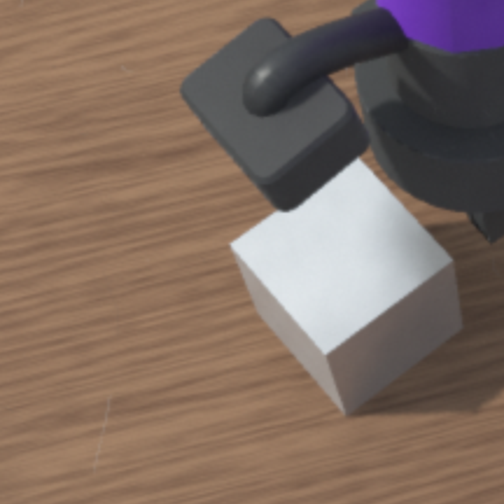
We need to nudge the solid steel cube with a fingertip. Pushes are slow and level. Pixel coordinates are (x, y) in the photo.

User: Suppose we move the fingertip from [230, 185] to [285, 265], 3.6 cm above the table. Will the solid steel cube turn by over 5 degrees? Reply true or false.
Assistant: true
